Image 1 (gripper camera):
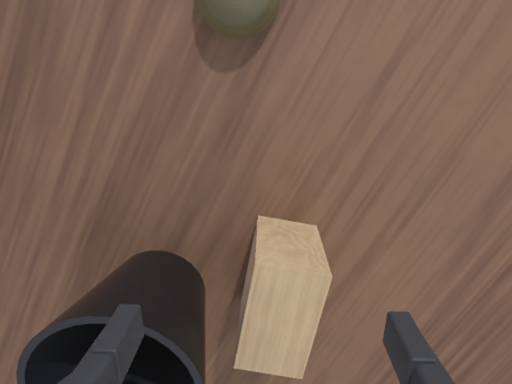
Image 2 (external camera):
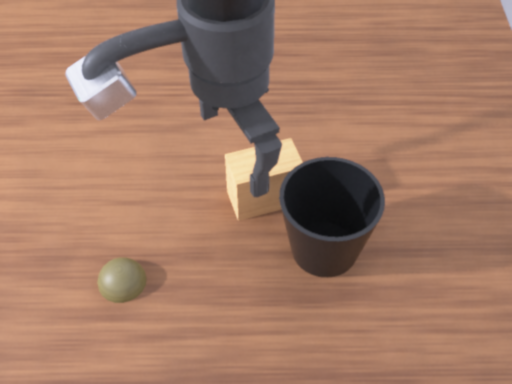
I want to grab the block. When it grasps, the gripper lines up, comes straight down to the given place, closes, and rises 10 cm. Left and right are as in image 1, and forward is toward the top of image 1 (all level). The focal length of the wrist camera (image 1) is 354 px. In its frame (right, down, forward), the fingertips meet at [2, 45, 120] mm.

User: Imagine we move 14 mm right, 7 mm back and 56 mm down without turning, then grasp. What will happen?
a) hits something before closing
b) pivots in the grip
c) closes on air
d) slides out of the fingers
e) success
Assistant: e

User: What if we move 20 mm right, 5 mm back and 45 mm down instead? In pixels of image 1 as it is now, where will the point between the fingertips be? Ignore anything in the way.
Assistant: [306, 265]

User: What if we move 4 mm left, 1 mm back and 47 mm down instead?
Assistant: [254, 256]

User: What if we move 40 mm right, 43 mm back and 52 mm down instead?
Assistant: [340, 323]
